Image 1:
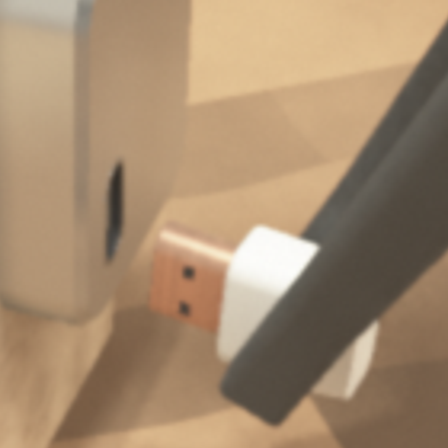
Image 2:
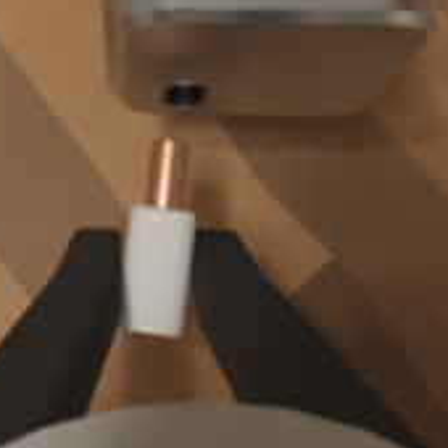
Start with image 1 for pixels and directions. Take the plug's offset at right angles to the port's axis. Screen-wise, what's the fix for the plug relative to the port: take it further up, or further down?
Take it further up on the screen.

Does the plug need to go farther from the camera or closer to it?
Closer to the camera, by 1 mm.

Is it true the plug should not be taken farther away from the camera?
Yes

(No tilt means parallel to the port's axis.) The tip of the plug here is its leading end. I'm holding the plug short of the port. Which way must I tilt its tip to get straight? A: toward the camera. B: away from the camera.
A

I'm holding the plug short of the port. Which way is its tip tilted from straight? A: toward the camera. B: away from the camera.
B

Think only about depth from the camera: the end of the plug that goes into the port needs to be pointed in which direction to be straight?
Toward the camera

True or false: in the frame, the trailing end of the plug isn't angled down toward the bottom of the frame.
False

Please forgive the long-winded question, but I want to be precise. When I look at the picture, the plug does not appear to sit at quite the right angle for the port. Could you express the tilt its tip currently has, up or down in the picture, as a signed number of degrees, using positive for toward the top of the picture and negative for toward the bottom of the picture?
+7°

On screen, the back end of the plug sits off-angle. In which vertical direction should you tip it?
Up
